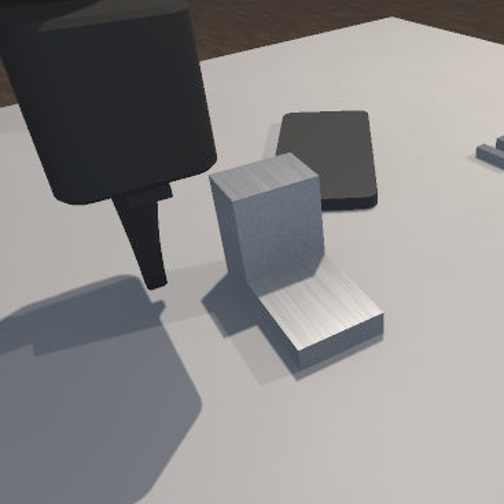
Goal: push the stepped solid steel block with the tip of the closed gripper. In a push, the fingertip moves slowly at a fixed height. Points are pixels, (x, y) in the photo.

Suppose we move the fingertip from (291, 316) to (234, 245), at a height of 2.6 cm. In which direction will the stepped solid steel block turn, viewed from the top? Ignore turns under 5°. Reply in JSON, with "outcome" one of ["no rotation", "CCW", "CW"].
{"outcome": "CW"}
